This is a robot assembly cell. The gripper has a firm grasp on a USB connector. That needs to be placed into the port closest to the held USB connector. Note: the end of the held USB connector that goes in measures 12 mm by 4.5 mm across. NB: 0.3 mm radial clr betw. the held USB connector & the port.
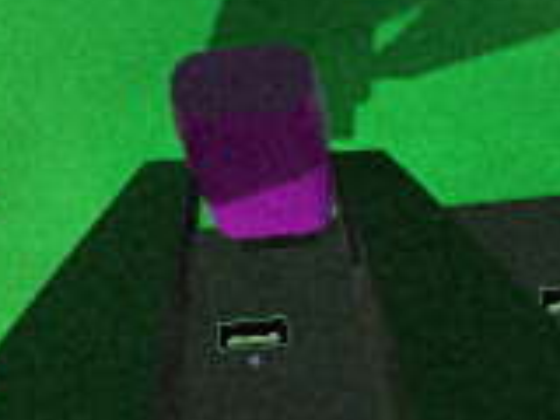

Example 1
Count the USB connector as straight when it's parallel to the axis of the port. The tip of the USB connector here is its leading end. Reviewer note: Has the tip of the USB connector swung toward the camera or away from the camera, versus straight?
The tip has swung 9° away from the camera.

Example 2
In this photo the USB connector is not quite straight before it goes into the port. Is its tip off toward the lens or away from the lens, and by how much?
Away from the lens, 9°

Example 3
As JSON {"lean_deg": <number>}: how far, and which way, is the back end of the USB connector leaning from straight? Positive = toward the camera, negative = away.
{"lean_deg": 9}

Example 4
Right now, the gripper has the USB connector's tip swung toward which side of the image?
Right

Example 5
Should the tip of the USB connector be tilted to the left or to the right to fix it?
The tip should be tilted to the left.

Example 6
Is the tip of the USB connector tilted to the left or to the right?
The tip is tilted to the right.

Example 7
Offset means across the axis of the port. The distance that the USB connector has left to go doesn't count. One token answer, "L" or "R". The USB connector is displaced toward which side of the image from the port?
R

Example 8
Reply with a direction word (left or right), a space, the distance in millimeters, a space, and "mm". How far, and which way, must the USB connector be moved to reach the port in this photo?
left 7.0 mm

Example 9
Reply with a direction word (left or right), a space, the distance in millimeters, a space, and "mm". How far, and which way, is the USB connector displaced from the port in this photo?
right 7.0 mm
